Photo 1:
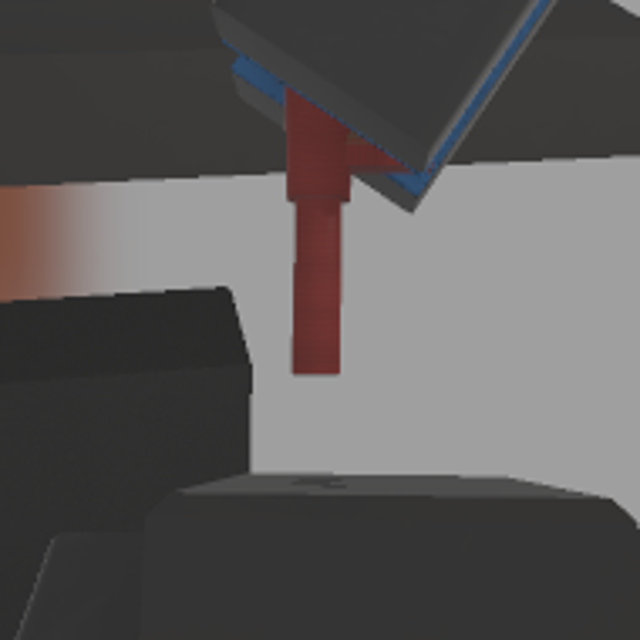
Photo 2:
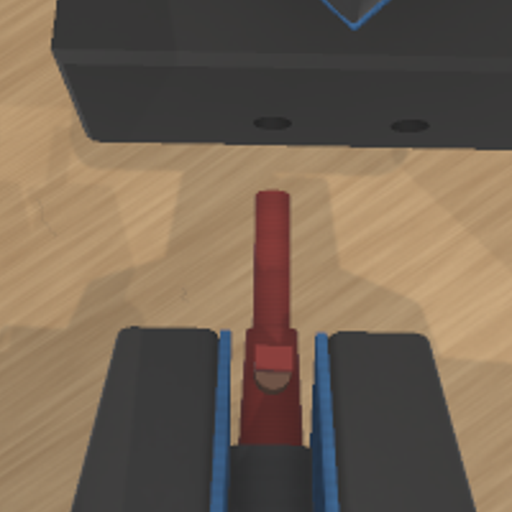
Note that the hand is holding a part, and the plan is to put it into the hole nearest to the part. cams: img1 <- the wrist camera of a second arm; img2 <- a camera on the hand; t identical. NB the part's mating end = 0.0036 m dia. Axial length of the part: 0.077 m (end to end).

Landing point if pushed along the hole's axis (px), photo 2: [273, 126]
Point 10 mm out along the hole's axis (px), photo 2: [271, 221]
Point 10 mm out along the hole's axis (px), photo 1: [327, 334]
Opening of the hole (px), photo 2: [272, 123]
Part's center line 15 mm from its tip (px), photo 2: [271, 356]

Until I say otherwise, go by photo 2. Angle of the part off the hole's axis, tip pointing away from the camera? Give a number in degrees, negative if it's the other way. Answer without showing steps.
0
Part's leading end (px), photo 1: [315, 374]
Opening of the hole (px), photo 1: [325, 479]
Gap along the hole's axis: 7.2 mm

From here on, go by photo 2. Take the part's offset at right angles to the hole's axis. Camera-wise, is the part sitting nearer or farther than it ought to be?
farther
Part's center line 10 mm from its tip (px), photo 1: [318, 237]
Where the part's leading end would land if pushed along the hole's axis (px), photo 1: [314, 479]
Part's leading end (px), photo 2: [272, 194]
